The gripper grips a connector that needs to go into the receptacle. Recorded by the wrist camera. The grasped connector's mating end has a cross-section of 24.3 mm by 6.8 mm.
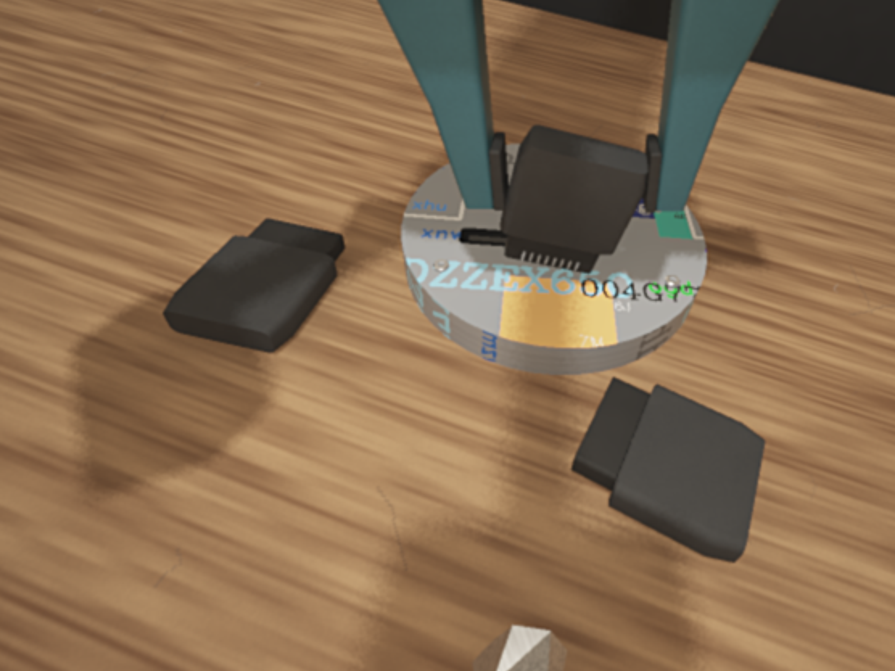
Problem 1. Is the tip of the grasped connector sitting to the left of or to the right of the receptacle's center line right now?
right

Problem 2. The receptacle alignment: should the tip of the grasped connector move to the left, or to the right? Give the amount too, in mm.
left, 13.9 mm

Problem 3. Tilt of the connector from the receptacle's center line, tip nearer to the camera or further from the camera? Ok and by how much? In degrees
further, 6 degrees

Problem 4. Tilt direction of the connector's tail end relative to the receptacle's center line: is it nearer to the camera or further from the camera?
nearer

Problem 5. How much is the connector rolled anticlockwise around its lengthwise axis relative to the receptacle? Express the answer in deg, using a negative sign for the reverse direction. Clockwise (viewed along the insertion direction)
-2

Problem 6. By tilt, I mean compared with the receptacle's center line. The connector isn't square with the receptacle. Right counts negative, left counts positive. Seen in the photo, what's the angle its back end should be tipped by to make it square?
8°

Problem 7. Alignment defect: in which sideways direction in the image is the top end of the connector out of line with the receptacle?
Right

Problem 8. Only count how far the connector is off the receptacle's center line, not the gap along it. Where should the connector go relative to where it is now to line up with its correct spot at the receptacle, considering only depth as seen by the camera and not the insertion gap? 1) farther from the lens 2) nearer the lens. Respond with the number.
1

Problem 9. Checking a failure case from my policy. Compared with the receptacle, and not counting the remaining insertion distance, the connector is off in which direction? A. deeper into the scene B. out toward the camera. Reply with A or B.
B

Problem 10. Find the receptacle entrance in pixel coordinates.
(501, 238)

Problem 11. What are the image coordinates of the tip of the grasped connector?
(548, 257)

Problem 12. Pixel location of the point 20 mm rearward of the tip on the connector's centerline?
(568, 206)

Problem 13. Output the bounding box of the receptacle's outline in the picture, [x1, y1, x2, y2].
[458, 226, 543, 249]

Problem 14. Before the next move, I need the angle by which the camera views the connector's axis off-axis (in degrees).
42 degrees

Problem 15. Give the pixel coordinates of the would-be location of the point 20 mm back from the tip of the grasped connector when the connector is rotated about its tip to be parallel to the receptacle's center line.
(556, 199)

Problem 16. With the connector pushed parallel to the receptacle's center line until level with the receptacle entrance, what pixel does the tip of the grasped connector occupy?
(546, 278)
